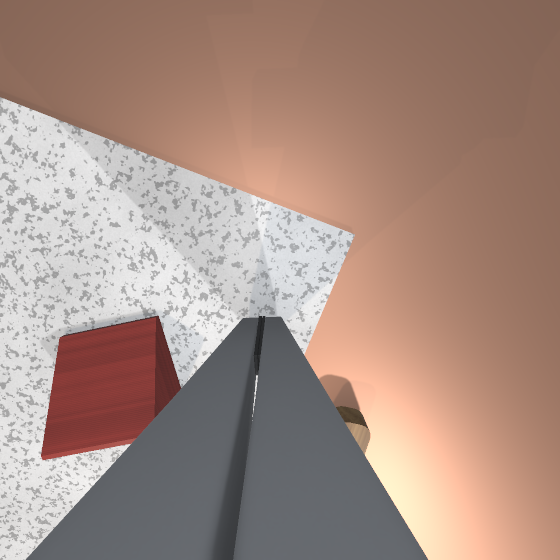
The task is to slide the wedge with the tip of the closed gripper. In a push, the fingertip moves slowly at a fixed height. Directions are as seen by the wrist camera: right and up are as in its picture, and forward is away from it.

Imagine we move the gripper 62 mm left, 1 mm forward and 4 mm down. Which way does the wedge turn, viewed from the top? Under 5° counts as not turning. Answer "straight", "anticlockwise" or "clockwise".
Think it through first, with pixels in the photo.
The push goes from (262, 324) to (128, 332).
In the photo, it goes mostly left.
The center of mass is at (115, 387). Projected to the push's height, it's at (123, 379).
The push's line passes above the center of mass.
Pushing left, above the center of mass, turns it counterclockwise.
Answer: anticlockwise
